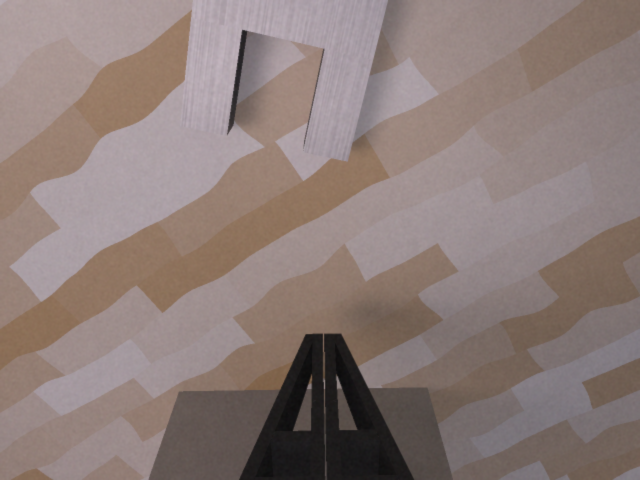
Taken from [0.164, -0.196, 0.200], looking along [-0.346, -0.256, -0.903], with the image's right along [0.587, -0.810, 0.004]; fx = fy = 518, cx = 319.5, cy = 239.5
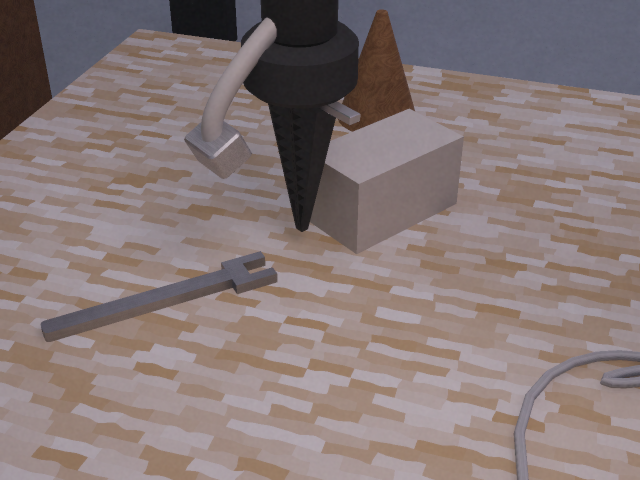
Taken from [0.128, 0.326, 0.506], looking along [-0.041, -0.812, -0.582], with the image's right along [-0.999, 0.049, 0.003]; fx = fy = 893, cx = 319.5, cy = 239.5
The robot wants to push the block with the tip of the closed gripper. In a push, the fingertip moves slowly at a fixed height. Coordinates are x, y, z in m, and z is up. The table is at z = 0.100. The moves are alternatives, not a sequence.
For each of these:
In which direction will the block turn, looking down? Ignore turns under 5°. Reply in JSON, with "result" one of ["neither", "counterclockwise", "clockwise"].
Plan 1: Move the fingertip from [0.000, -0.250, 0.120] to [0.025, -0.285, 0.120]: {"result": "counterclockwise"}
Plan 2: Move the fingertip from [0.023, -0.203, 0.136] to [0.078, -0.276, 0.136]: {"result": "clockwise"}
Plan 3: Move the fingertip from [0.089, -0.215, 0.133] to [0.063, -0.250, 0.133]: {"result": "neither"}
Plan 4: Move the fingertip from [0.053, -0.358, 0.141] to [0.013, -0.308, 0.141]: {"result": "clockwise"}
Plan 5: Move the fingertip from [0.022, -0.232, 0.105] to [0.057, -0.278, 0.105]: {"result": "clockwise"}
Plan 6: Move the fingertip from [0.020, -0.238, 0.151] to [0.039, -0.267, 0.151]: {"result": "neither"}
